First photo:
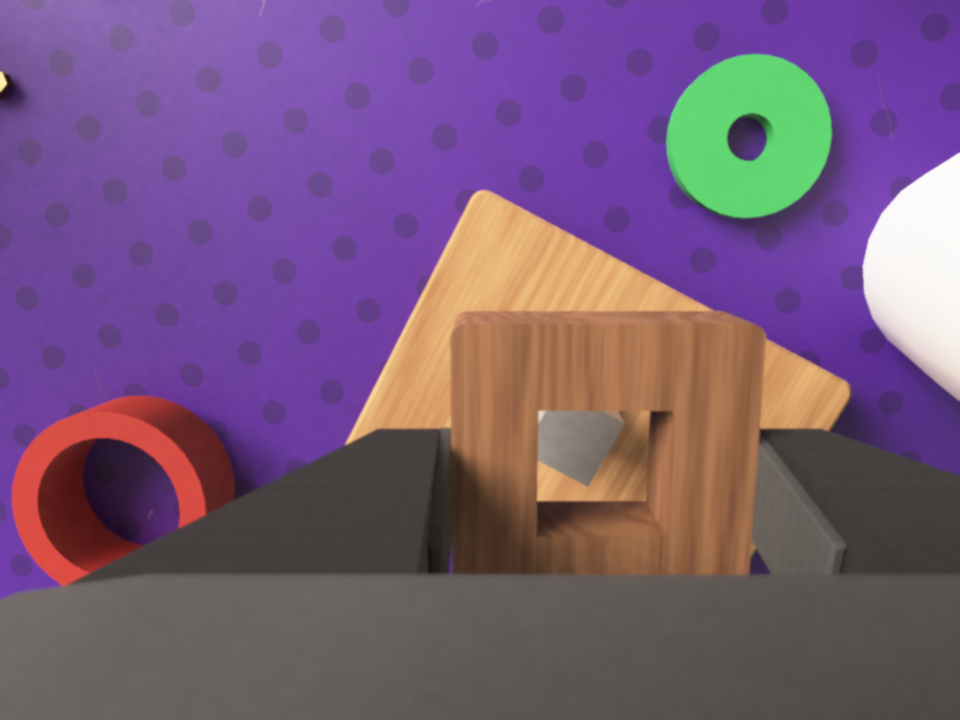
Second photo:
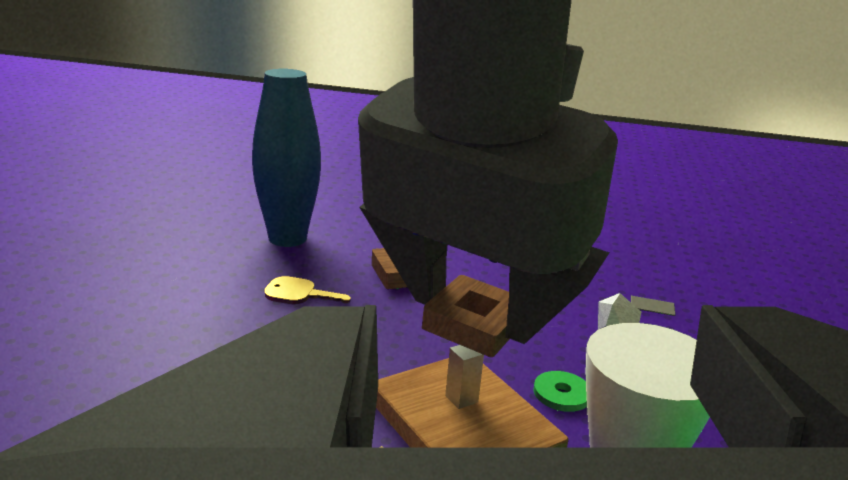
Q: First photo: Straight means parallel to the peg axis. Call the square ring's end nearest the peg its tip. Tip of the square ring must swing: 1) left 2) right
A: 2
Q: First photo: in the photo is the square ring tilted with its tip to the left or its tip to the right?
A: left
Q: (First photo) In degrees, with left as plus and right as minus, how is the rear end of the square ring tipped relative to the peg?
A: -3°
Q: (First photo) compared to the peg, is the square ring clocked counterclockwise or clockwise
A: counterclockwise
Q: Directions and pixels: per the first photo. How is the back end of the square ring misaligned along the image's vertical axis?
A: Tilted down
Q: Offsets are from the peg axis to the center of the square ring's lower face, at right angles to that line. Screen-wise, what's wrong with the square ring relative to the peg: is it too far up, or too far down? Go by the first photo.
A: It's too far up on the screen.
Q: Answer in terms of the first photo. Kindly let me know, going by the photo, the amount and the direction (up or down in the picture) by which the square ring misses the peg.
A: Up, 2.5 mm
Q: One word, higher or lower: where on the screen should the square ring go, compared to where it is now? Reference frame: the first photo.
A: lower
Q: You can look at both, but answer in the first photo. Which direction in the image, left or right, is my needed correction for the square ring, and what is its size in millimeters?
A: Left, 1.2 mm
